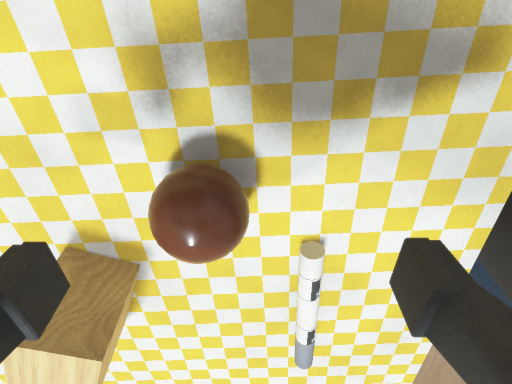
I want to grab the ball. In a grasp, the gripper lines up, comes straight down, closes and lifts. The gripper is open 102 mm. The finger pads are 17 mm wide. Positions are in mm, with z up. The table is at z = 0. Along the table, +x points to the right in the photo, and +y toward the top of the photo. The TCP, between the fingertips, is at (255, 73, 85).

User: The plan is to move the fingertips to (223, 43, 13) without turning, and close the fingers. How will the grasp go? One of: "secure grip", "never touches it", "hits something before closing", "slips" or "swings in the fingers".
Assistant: secure grip

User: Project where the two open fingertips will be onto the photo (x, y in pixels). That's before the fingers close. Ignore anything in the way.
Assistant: (89, 200) and (276, 198)

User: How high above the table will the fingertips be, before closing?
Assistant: 13 mm

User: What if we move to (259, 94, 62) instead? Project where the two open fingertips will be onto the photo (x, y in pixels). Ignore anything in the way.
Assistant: (84, 166) and (399, 162)

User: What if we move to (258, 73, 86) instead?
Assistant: (71, 266) and (409, 263)

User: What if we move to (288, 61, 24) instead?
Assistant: (202, 184) and (413, 181)

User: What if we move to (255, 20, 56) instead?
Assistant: (130, 293) and (345, 291)
